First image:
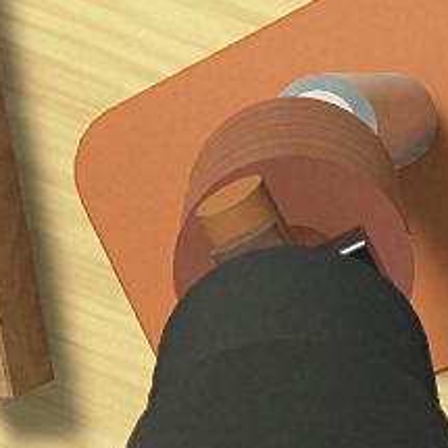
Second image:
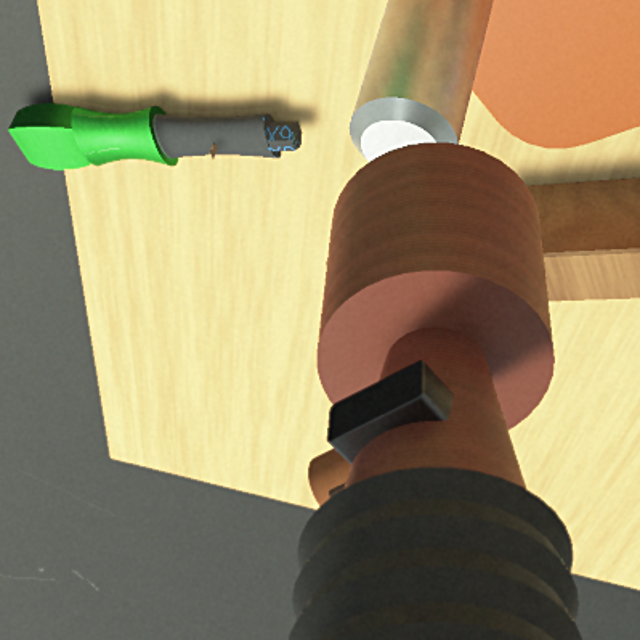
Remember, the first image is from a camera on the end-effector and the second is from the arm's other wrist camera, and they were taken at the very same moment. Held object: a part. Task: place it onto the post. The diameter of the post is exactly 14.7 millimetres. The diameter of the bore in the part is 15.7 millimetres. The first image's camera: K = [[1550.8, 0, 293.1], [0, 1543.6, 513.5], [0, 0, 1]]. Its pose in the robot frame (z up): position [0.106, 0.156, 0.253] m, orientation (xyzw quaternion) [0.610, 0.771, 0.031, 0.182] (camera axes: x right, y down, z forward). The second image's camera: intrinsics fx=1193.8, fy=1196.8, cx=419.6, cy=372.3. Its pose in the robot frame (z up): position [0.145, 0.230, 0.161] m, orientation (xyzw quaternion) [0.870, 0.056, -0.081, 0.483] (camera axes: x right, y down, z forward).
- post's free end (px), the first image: (317, 133)
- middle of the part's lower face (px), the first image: (293, 202)
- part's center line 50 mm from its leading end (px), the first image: (293, 368)
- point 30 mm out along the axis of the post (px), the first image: (255, 144)
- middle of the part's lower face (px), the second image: (435, 231)
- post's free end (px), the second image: (400, 149)
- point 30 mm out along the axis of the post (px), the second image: (348, 335)
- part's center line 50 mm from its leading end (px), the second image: (435, 546)
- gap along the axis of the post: 14 mm
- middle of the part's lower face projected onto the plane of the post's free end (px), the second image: (455, 149)
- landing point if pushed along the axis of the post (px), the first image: (319, 193)
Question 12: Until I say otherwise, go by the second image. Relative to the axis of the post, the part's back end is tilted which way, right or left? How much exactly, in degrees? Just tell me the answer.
right, 7°
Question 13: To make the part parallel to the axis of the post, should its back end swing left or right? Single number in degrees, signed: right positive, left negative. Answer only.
-7
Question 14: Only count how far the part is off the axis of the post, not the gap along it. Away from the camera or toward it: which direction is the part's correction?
Away from the camera.
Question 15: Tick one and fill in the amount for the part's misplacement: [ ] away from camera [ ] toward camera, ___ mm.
Toward camera, 3 mm
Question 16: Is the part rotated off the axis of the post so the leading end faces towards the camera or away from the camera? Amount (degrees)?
away, 18°
